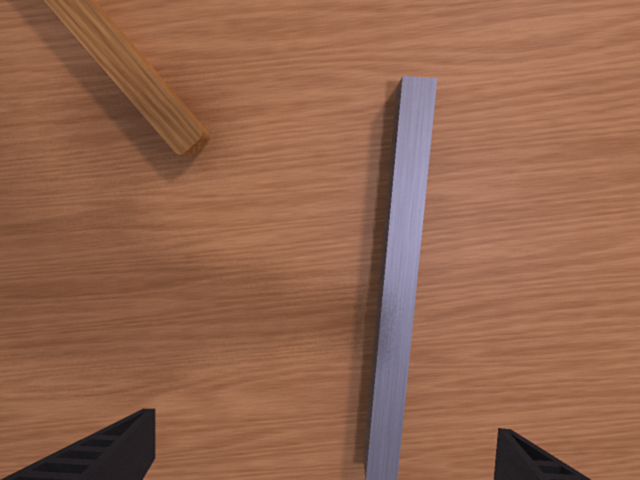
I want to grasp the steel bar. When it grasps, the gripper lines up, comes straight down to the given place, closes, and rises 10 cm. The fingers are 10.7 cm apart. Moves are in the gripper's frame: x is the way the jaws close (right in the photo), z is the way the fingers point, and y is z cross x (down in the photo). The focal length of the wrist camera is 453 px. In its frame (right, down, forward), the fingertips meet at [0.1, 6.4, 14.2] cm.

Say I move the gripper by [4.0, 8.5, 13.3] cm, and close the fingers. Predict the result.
It swings in the fingers, since they grip too far from its center of mass.

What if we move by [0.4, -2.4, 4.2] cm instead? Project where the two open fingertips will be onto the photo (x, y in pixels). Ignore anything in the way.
[205, 323] and [472, 336]

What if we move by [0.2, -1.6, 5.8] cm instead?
[211, 330] and [456, 342]

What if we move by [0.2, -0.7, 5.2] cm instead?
[208, 354] and [459, 367]

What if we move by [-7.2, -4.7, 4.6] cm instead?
[25, 256] and [285, 268]
